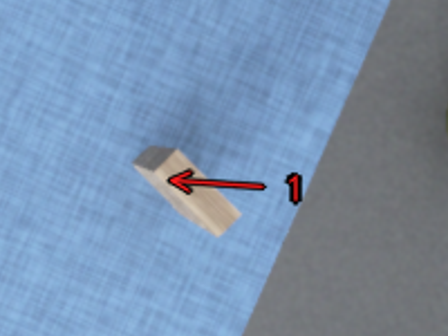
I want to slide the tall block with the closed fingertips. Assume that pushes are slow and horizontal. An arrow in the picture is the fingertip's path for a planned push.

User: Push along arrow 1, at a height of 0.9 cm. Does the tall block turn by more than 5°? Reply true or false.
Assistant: true
